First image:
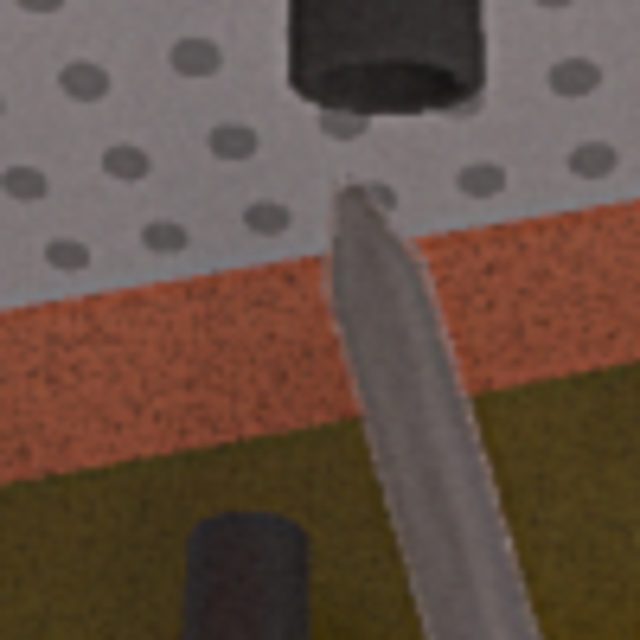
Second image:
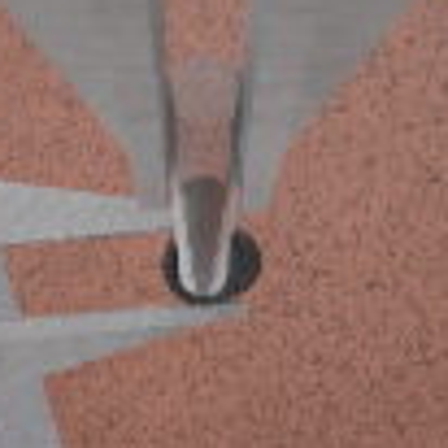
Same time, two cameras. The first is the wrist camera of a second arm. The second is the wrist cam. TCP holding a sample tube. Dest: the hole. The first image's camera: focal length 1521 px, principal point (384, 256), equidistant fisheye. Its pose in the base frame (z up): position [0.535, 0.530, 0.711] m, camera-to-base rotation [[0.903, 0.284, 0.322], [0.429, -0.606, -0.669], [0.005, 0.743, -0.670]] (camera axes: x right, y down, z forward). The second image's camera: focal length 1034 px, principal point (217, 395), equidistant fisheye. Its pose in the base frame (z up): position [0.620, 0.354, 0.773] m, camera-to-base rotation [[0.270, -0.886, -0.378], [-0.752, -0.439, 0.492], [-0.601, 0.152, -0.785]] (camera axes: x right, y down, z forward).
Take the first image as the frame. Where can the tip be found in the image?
(344, 178)

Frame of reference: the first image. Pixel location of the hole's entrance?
(386, 87)

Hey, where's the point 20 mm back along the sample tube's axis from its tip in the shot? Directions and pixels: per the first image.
(420, 429)

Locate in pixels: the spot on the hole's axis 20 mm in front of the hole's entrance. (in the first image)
(386, 344)

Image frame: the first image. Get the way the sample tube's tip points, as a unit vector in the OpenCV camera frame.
[-0.29, -0.96, 0.04]

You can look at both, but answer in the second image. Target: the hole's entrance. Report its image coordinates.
(202, 265)

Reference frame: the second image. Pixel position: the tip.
(203, 284)

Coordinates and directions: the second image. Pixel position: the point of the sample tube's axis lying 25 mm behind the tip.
(203, 240)

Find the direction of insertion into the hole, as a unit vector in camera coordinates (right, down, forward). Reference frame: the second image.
[0.13, -0.14, 0.98]

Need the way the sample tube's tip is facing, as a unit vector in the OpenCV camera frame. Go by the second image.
[-0.01, 0.16, 0.99]

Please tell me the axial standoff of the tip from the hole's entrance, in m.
0.007

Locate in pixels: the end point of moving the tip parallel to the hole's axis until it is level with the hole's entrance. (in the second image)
(208, 282)

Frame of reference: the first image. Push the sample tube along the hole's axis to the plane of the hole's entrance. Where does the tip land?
(345, 91)

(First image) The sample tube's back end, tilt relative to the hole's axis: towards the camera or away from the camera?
Away

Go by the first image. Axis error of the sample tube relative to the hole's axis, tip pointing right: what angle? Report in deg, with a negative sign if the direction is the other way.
-17
